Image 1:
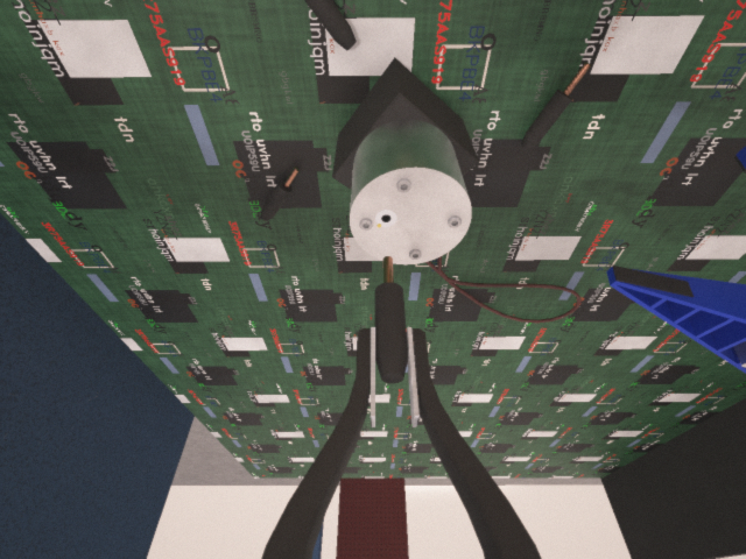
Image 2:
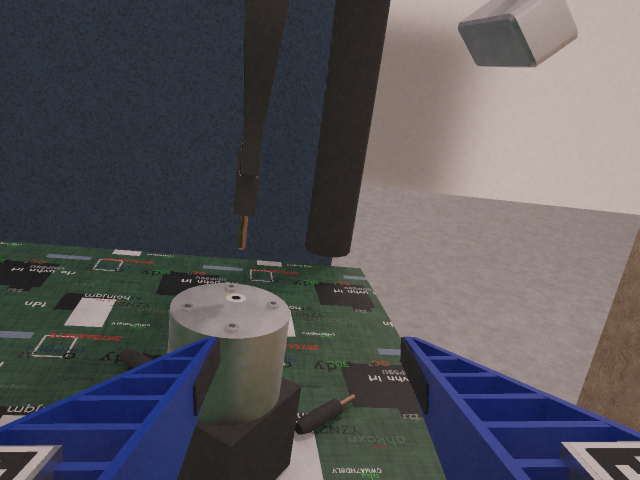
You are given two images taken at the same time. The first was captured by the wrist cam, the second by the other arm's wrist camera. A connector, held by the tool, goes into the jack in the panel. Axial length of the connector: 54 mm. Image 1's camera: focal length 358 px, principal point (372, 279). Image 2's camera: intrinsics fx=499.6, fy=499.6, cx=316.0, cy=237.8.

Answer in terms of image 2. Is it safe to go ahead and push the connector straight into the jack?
Yes. It's lined up and straight, so guide it straight in.
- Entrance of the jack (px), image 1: (386, 218)
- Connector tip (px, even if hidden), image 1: (387, 258)
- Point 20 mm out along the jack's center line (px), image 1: (387, 247)
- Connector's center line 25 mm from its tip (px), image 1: (389, 306)
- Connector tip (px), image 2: (240, 248)
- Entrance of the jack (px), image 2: (236, 297)
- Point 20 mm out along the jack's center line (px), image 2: (239, 260)
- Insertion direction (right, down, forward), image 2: [-0.14, 0.94, 0.31]
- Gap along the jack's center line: 26.4 mm
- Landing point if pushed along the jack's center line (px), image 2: (236, 297)
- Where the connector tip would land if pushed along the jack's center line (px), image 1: (386, 218)
